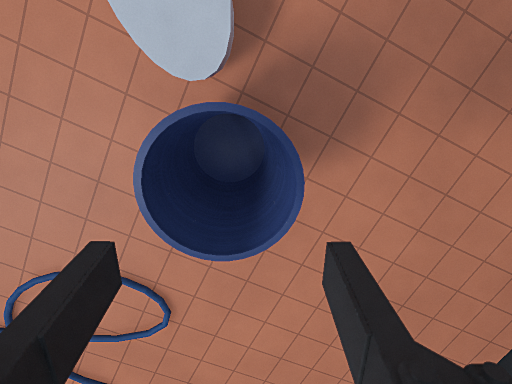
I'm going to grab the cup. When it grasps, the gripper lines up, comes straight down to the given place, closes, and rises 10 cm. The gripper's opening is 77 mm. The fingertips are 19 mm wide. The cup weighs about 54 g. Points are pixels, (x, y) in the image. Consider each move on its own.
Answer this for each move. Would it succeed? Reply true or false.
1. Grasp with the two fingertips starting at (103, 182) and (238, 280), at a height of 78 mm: false
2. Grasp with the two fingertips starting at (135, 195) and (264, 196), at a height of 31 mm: false
